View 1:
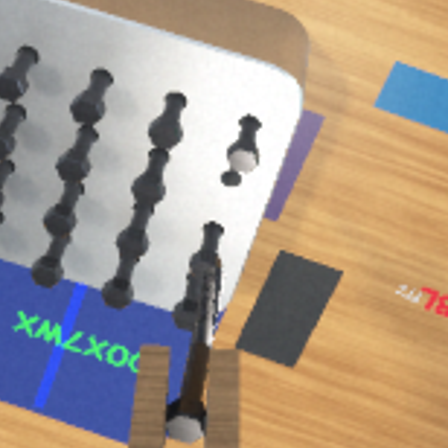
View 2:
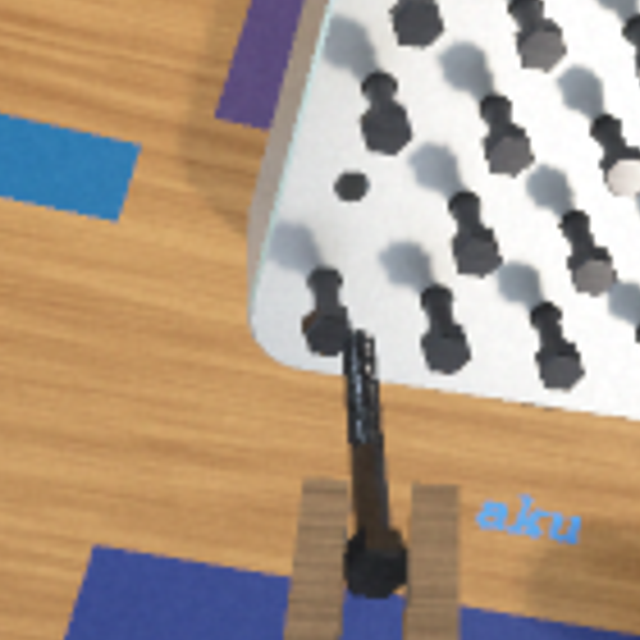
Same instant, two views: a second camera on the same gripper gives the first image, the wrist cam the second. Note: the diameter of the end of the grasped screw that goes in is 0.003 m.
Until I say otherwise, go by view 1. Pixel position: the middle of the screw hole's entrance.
(231, 178)
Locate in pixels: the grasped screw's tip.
(214, 273)
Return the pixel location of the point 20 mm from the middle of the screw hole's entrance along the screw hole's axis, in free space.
(212, 266)
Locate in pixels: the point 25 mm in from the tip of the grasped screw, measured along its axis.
(186, 420)
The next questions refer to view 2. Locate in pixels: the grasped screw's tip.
(358, 342)
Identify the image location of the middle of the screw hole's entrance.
(351, 186)
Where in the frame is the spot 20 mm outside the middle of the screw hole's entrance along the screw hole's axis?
(364, 301)
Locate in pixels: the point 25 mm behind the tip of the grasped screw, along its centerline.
(375, 563)
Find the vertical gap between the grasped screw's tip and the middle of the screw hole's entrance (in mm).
23.3 mm
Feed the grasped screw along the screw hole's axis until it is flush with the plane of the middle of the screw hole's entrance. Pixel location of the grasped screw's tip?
(344, 202)
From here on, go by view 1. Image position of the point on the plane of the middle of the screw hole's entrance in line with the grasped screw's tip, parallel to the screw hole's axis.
(236, 169)
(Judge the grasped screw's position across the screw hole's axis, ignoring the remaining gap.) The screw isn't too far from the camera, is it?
No, it isn't.
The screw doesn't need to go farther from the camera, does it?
Yes, it does.
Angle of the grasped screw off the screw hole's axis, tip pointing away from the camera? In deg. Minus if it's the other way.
2.6
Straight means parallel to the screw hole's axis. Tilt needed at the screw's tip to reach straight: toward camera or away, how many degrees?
Toward, 2.6°
